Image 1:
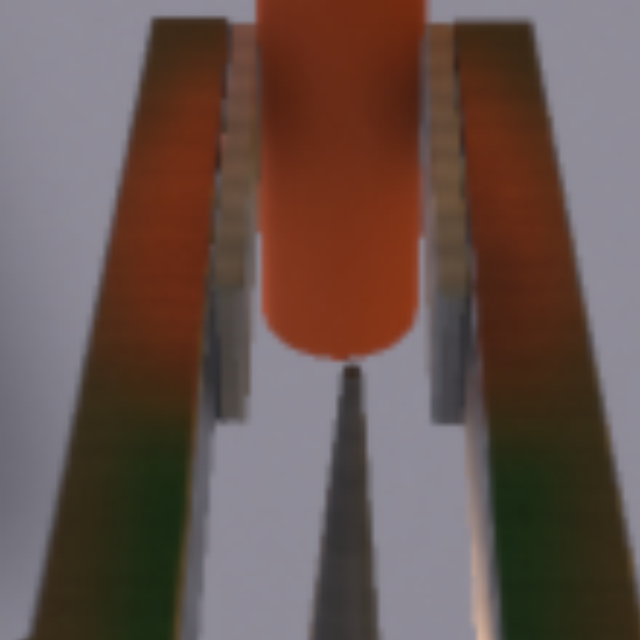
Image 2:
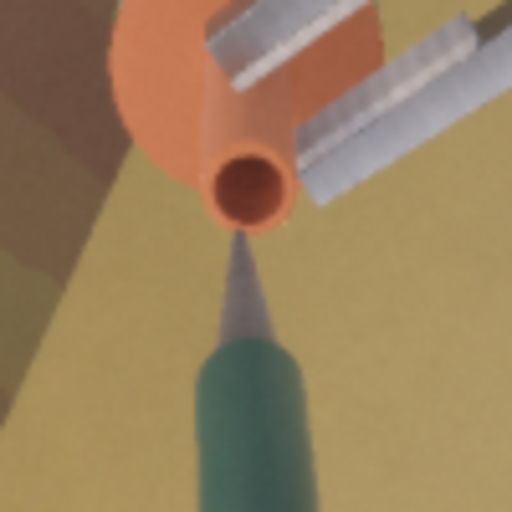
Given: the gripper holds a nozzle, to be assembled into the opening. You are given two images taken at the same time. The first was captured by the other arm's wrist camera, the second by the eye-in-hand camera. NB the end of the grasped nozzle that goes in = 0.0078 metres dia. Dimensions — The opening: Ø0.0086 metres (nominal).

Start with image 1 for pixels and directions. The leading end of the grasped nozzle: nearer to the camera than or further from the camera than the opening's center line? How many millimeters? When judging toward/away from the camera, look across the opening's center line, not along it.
2.1 mm further
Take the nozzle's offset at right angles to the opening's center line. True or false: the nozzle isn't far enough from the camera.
False
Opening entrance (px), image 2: [249, 190]
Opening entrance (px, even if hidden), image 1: [339, 309]
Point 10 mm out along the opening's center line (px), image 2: [249, 222]
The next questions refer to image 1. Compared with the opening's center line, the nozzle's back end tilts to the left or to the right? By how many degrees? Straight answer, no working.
1° left
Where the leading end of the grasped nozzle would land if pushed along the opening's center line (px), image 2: [239, 206]
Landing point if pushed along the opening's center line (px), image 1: [353, 290]
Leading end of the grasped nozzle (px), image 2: [239, 234]
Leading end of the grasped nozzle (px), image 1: [352, 371]
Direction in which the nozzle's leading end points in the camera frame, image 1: [0.01, -0.82, -0.58]
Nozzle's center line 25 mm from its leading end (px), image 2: [245, 319]
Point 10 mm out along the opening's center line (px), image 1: [339, 405]
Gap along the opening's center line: 8.4 mm
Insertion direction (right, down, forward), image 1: [-0.01, -0.79, -0.61]
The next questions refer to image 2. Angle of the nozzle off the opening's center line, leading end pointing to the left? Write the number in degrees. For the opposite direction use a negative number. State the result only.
1
